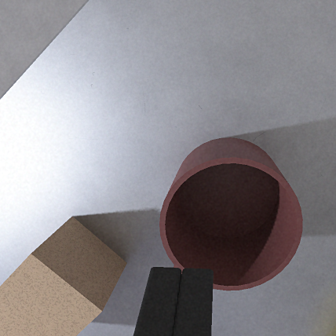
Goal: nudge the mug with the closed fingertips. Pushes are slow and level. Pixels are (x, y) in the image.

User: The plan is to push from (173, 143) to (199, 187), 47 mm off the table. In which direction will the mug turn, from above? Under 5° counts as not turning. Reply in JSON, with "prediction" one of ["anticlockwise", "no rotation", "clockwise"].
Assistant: {"prediction": "no rotation"}
